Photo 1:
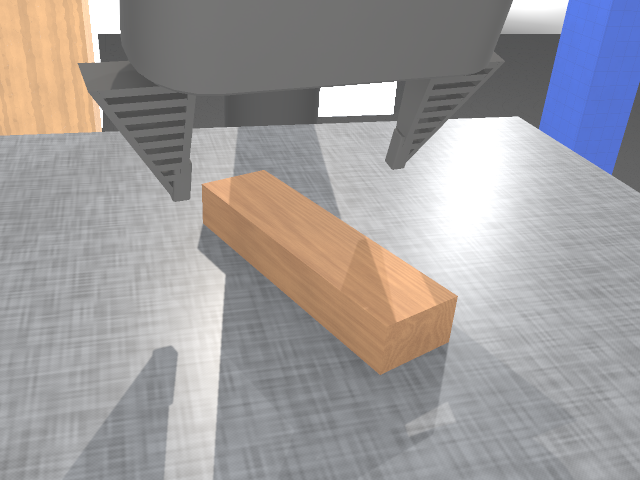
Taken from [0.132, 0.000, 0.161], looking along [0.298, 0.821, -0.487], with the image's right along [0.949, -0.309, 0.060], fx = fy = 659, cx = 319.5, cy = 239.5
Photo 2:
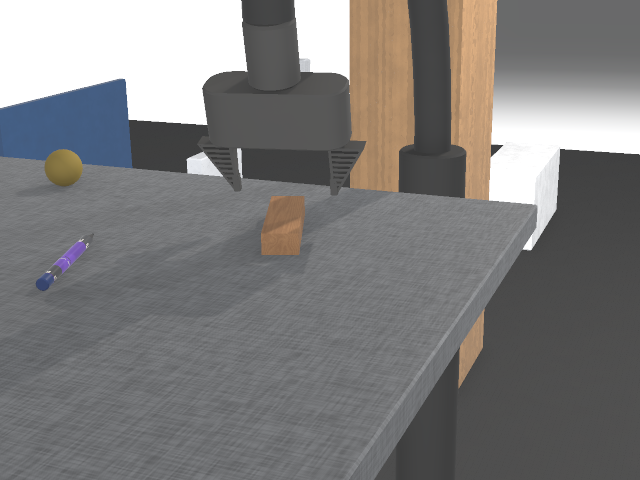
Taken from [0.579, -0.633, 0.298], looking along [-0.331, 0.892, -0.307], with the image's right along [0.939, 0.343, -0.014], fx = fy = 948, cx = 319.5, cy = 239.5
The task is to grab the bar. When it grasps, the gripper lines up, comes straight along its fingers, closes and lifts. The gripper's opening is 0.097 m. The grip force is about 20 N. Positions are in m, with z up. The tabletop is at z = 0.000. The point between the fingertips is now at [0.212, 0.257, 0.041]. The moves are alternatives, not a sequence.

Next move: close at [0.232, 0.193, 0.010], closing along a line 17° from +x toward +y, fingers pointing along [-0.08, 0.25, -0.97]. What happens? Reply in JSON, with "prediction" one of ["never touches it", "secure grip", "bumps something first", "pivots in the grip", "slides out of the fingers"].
{"prediction": "secure grip"}

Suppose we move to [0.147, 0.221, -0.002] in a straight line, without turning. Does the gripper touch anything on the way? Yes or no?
Yes

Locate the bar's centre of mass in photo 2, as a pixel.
[284, 223]

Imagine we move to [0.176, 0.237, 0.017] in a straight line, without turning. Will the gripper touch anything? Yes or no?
Yes

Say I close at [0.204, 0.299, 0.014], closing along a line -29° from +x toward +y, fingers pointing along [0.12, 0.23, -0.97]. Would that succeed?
No.
